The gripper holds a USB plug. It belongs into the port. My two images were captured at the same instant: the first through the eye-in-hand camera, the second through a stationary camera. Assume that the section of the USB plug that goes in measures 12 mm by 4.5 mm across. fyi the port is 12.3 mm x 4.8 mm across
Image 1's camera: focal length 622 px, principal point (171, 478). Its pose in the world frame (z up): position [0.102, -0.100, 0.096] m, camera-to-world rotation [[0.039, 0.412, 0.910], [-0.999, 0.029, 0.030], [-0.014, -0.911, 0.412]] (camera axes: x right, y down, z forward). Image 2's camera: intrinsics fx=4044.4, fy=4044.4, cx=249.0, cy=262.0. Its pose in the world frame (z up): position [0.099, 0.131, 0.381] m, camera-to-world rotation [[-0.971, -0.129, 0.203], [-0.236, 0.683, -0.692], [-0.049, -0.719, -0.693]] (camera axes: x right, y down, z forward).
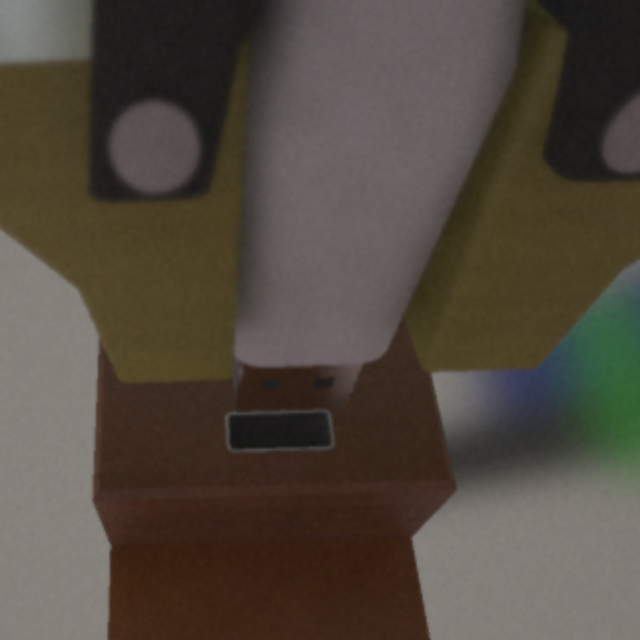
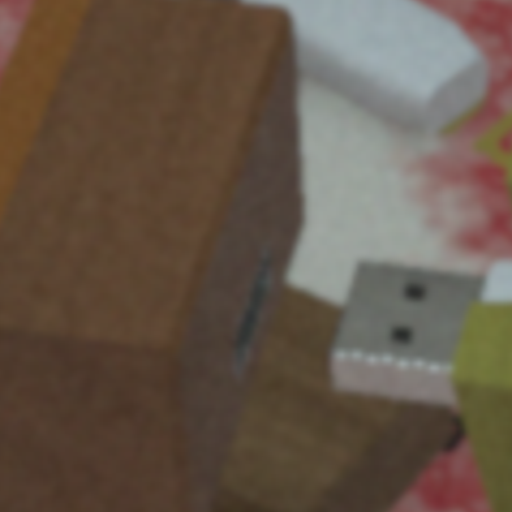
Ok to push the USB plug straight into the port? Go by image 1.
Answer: Yes. It's lined up and straight, so slide it straight in.
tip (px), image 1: (288, 394)
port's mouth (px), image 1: (279, 430)
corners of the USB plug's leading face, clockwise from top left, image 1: (232, 379), (340, 375), (345, 410), (235, 413)
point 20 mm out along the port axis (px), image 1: (304, 327)
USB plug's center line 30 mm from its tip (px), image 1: (346, 154)
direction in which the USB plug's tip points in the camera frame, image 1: [0.04, 0.41, 0.91]
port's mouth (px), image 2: (252, 311)
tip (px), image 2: (344, 323)
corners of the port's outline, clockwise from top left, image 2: (267, 243), (270, 282), (237, 380), (234, 340)
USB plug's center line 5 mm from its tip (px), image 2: (400, 331)
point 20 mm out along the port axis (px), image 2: (476, 341)
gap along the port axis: 8 mm
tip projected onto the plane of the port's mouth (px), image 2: (252, 310)
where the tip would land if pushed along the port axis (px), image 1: (279, 430)
